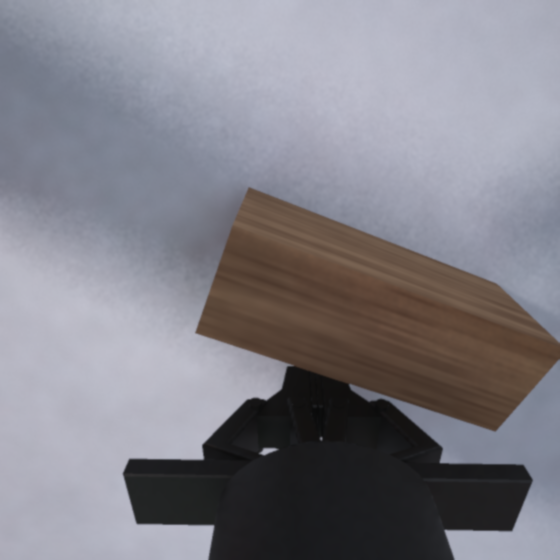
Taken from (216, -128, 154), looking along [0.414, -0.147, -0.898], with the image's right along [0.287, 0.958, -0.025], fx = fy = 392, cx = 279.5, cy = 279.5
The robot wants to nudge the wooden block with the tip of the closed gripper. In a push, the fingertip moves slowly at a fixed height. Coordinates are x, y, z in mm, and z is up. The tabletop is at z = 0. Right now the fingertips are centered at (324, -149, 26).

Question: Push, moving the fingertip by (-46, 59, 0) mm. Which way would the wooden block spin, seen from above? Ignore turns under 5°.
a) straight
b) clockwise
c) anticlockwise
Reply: c

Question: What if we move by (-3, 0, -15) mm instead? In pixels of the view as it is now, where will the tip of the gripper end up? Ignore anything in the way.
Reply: (310, 354)

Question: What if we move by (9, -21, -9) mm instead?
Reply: (272, 392)

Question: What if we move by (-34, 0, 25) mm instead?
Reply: (291, 353)

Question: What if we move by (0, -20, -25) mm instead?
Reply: (270, 356)

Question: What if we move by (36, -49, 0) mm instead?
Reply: (231, 461)
